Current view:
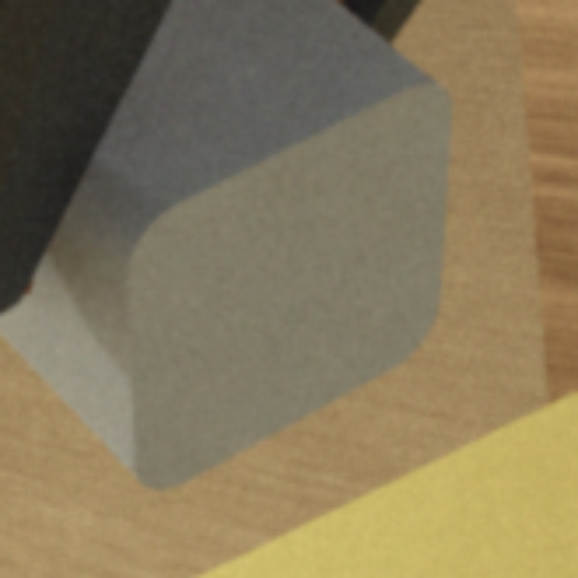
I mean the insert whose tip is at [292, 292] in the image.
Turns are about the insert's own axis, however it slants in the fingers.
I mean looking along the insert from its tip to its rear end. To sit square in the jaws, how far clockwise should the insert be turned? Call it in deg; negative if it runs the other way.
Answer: 13
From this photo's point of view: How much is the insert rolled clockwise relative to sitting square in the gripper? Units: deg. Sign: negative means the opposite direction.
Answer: -13
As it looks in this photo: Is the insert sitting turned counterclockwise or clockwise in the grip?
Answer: counterclockwise
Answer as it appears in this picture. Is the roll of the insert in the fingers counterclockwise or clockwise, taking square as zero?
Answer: counterclockwise
